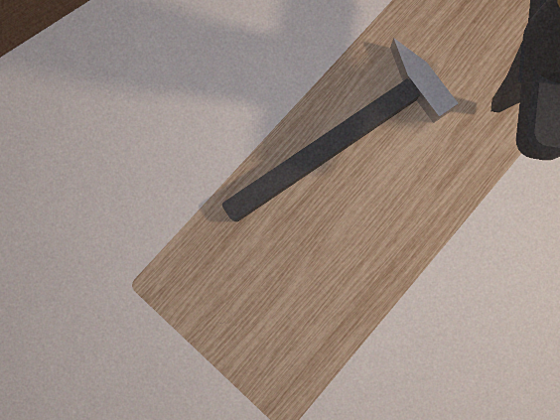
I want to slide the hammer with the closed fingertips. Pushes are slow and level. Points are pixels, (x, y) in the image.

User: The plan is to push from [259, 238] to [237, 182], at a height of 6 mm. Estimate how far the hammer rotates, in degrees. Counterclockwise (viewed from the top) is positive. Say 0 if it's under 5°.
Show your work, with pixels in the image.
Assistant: In the image, it goes mostly up.
The center of mass is at [409, 93].
The push's line passes left of the center of mass.
Pushing up, left of the center of mass, turns it clockwise.
Answer: -11
